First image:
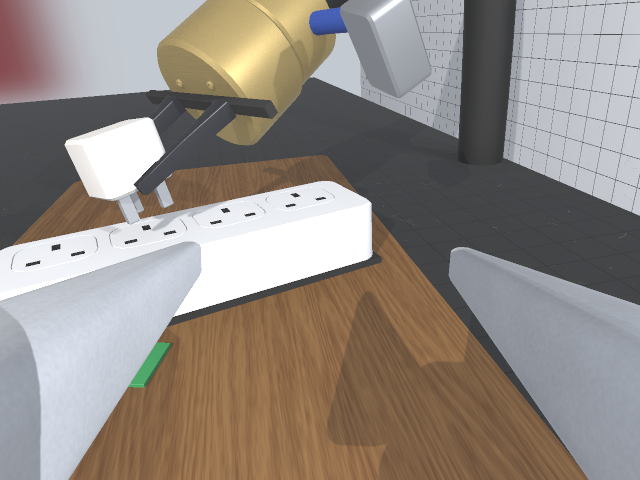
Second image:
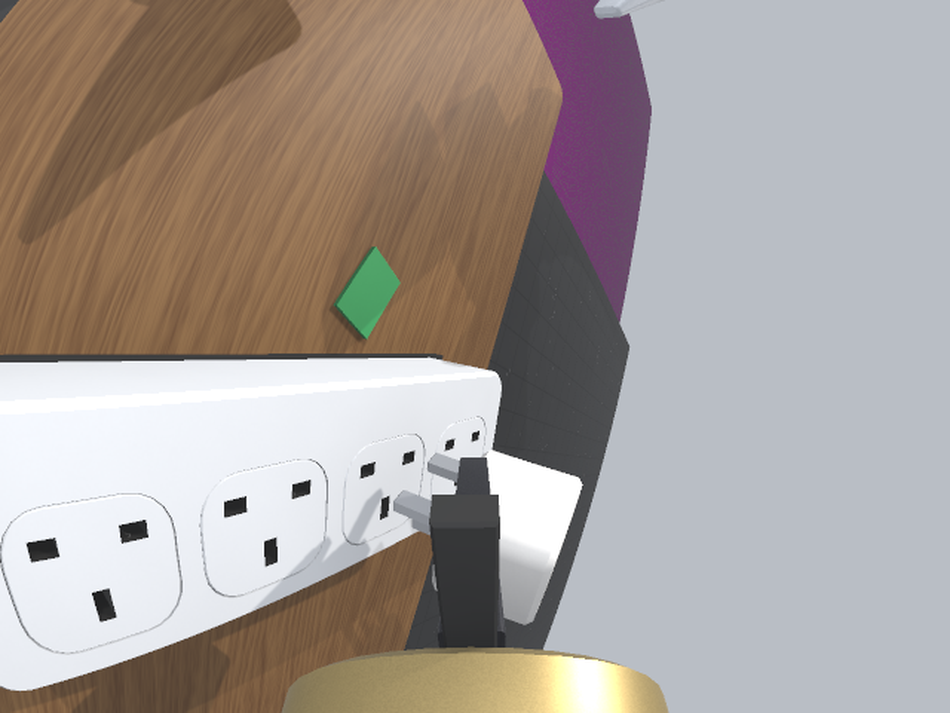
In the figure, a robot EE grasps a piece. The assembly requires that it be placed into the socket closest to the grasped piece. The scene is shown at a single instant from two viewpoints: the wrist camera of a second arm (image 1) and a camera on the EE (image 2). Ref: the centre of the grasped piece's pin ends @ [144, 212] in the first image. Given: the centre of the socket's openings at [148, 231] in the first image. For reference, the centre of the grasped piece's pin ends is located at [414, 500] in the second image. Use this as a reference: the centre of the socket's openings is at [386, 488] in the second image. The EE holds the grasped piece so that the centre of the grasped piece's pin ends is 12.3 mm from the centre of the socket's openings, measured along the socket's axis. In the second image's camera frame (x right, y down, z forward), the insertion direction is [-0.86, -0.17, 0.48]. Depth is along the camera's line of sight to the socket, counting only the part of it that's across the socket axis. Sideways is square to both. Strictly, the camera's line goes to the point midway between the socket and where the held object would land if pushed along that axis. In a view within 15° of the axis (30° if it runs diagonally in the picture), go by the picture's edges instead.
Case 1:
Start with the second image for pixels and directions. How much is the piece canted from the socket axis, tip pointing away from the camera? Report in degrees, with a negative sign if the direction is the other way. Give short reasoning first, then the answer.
If it were straight, the piece would be seen about 59° from end-on
It's seen about 70° from end-on
Its tail end leans 70 - 59 = 11° away from the camera, so its tip points towards the camera
=> -11

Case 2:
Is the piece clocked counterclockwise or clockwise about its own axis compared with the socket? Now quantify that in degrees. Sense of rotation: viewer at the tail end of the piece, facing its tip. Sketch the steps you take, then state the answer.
Across its tip, its midline runs from [392, 526] to [433, 477]
Matched to the socket, that would run from [393, 515] to [432, 488]
So it's rolled about 19° counterclockwise
=> Counterclockwise, 19 degrees
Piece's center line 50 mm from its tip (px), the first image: [107, 129]
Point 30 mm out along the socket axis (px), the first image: [137, 183]
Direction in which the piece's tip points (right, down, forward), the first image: [0.25, 0.88, 0.40]
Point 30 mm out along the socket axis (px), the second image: [459, 518]
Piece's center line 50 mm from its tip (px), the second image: [557, 553]
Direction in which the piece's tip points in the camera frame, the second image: [-0.92, -0.25, 0.31]
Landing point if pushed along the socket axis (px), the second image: [386, 488]
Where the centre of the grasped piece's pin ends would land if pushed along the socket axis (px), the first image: [148, 231]
